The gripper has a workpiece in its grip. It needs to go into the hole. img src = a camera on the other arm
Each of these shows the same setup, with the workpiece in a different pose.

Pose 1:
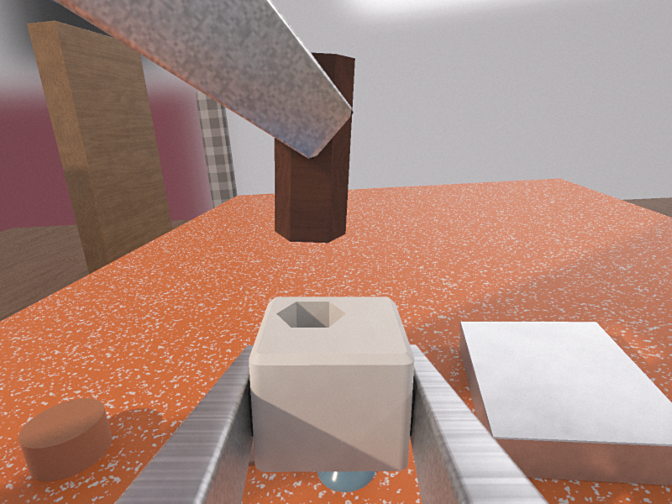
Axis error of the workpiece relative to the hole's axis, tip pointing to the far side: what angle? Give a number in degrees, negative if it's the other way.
3

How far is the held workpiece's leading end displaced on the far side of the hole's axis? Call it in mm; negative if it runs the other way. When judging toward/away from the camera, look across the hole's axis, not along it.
0

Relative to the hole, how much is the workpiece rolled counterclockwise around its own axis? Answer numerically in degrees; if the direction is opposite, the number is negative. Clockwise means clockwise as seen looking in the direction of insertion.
1

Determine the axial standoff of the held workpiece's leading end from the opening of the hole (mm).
27 mm

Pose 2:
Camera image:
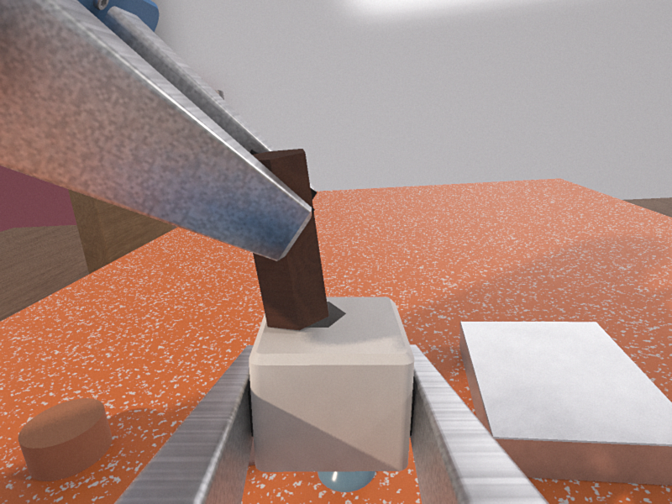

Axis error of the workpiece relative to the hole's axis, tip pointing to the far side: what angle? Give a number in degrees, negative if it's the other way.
2

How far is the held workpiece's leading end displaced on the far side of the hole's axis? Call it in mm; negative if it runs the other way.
-3

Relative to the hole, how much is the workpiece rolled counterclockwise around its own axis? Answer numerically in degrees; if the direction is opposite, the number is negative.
-23

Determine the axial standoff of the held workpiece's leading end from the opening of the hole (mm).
2 mm
